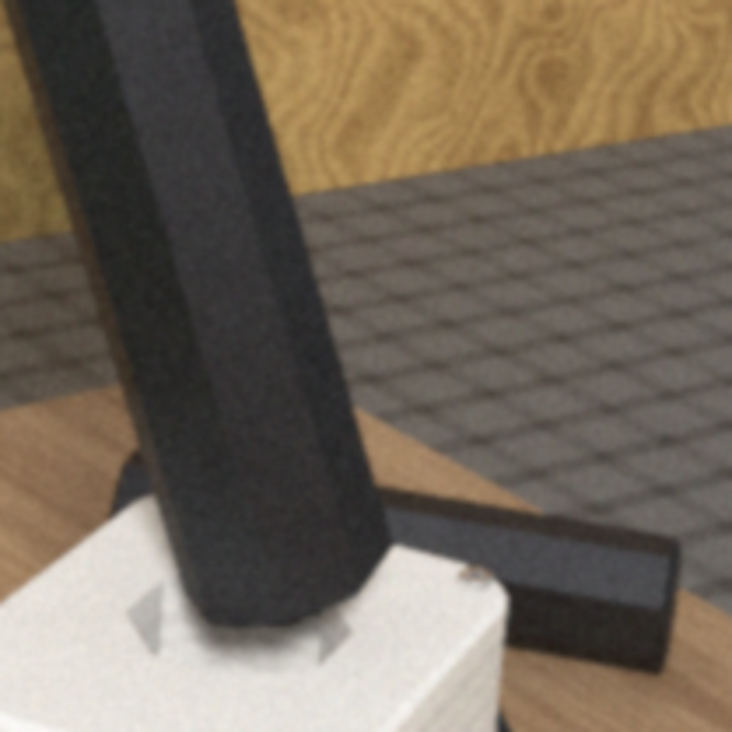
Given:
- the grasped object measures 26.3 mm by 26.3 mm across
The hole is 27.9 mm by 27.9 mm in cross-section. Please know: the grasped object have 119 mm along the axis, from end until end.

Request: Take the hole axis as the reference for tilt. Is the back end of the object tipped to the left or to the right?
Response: left
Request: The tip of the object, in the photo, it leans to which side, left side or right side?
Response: right
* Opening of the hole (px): (238, 622)
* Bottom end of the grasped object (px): (291, 578)
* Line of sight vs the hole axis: 63°
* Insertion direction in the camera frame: [-0.06, 0.98, 0.19]
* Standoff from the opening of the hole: 6 mm
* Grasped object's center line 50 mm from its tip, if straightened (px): (318, 213)
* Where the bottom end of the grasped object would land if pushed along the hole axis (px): (288, 620)
